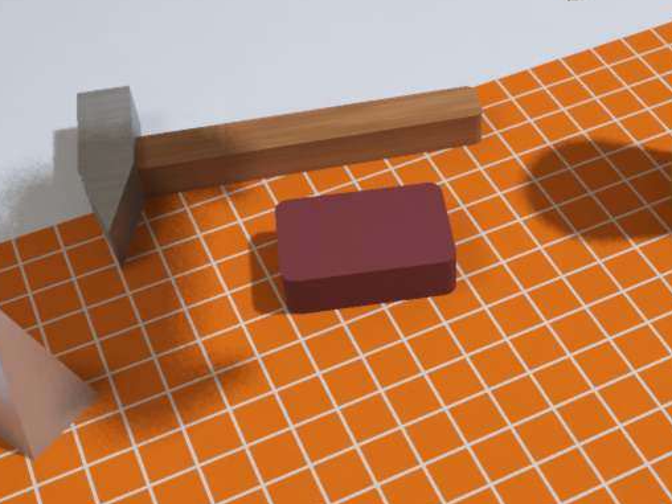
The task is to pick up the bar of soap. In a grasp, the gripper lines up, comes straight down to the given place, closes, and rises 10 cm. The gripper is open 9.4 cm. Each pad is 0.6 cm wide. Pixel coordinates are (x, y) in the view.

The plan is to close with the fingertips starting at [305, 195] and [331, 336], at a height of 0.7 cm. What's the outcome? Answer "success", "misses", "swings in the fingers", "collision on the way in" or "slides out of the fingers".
success
